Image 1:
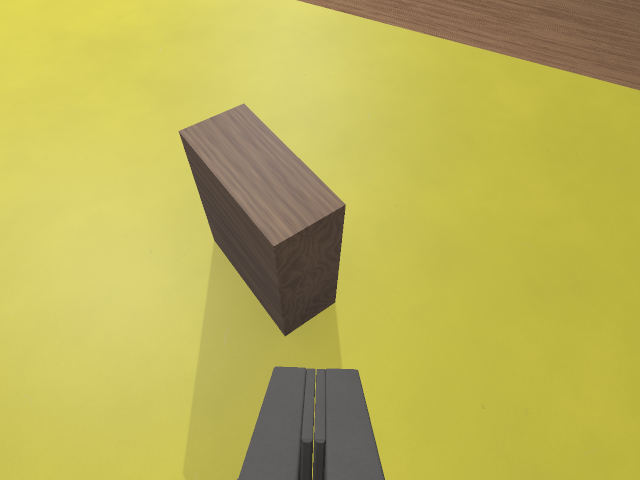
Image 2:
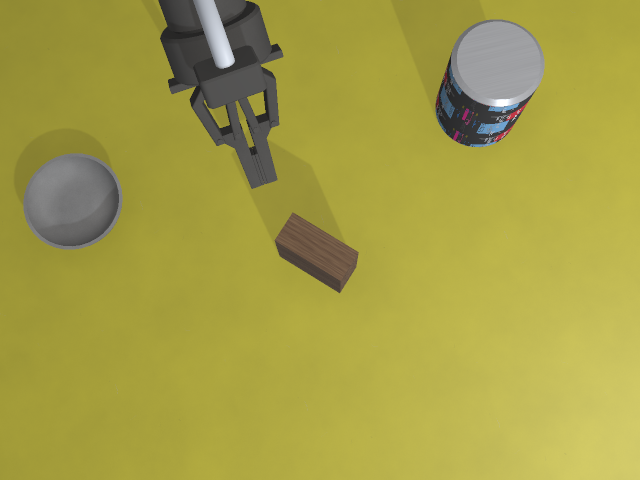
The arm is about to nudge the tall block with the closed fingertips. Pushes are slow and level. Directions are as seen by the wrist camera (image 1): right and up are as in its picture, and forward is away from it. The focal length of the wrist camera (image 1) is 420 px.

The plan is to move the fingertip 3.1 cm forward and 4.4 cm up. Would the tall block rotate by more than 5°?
Yes.
